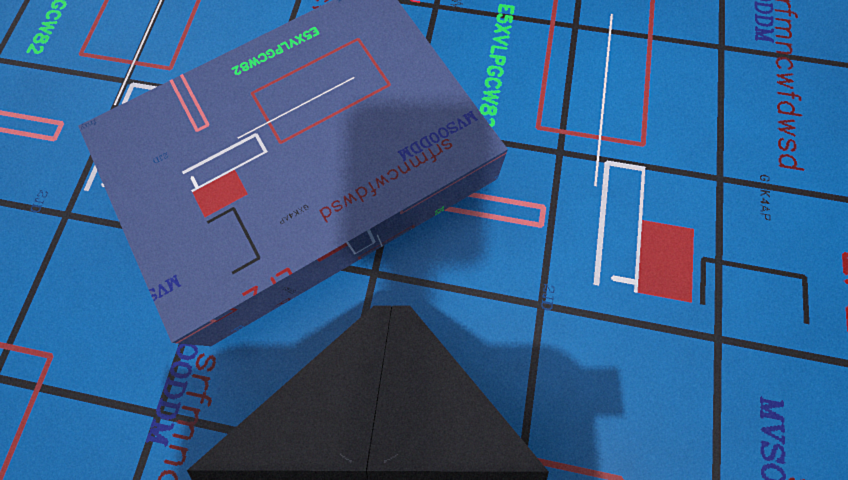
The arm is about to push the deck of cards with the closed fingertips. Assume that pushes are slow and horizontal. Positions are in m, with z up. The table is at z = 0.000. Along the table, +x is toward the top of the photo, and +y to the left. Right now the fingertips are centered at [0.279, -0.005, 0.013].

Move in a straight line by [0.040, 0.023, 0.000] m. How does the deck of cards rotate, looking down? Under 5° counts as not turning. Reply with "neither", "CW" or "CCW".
neither

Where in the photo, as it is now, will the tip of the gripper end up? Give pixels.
[311, 174]

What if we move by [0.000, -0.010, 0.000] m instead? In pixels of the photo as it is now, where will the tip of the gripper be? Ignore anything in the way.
[431, 318]

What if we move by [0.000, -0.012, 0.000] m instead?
[442, 317]

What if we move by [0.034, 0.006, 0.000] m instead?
[373, 192]

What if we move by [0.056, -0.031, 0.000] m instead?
[505, 121]

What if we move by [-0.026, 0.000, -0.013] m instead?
[395, 424]
